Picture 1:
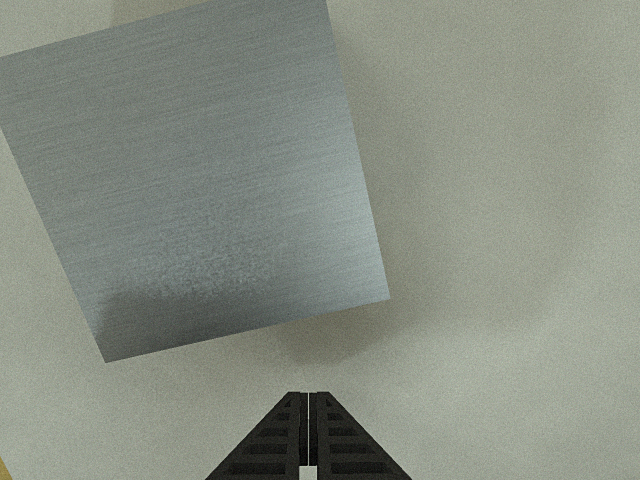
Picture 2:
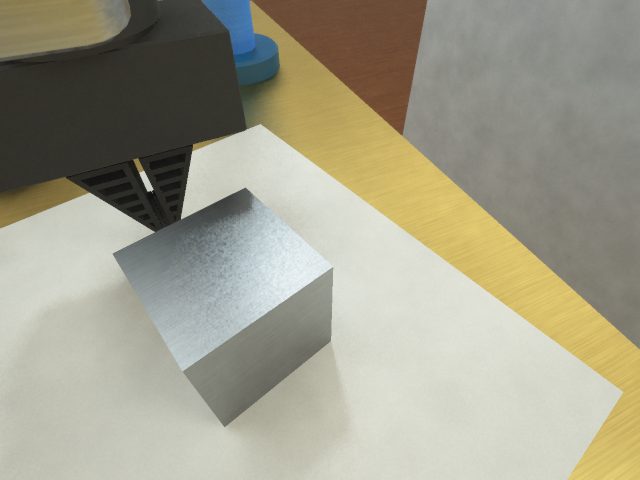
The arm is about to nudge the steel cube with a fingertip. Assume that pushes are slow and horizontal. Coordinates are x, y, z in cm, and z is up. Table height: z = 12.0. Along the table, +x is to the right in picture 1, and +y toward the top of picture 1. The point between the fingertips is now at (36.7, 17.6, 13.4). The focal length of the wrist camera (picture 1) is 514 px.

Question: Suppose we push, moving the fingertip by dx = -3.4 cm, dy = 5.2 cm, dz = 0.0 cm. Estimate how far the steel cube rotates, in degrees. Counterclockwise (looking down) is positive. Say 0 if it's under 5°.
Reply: -17

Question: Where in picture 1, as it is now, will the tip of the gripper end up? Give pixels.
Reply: (184, 243)
